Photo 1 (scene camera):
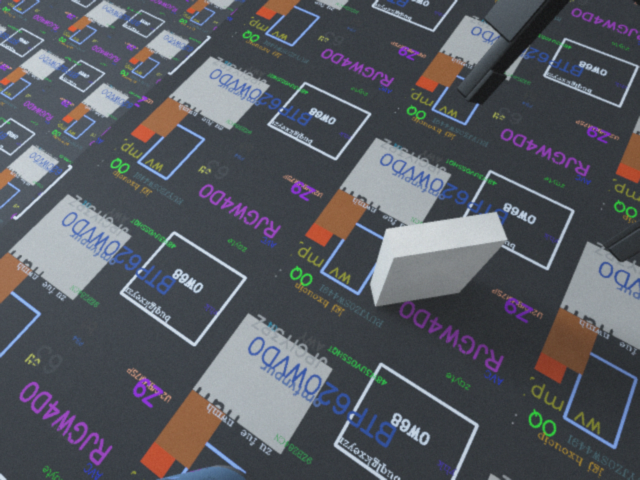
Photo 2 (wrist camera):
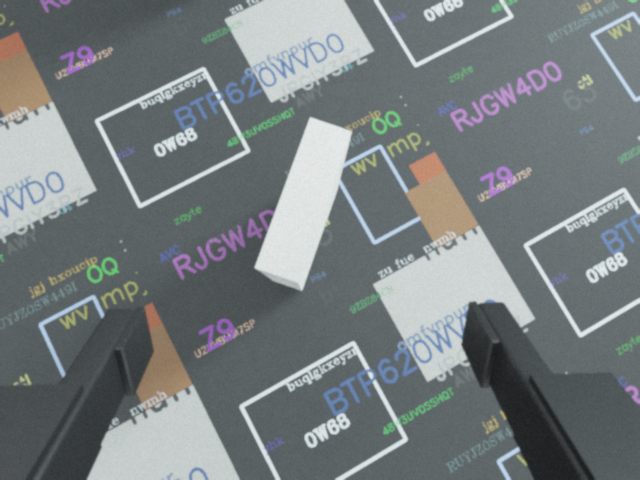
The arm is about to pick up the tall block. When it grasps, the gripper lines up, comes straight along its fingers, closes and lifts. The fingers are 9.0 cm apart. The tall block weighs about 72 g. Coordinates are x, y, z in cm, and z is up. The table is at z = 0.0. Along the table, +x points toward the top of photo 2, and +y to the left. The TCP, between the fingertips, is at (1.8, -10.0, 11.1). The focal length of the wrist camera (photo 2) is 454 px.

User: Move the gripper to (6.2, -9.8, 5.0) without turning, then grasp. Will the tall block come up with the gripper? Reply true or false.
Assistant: true

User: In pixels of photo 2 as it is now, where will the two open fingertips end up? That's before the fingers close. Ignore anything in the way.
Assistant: (201, 218) and (408, 215)

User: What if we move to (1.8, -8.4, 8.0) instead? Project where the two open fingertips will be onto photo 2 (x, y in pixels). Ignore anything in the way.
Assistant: (135, 324) and (390, 320)

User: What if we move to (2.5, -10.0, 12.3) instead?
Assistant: (136, 305) and (477, 299)

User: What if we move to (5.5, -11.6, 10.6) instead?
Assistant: (216, 207) and (505, 204)

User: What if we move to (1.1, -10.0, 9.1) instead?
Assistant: (170, 347) and (444, 342)

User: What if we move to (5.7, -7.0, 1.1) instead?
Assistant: (162, 242) and (337, 240)

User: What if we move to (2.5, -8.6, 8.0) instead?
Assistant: (143, 304) and (396, 299)

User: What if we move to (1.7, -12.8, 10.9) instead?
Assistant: (250, 333) and (555, 328)
